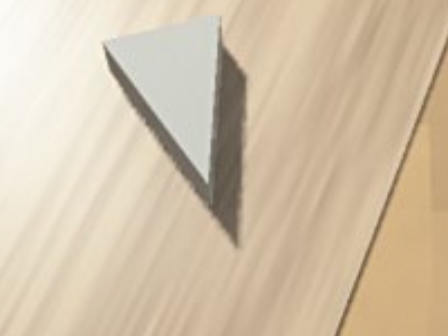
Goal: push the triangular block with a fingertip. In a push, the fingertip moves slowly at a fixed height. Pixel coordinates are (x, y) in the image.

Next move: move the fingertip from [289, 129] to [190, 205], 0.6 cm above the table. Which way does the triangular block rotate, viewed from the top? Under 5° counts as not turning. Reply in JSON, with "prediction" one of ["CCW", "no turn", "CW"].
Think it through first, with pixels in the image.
In the image, it goes mostly left.
The center of mass is at [178, 90].
The push's line passes below the center of mass.
Pushing left, below the center of mass, turns it clockwise.
Answer: {"prediction": "CW"}
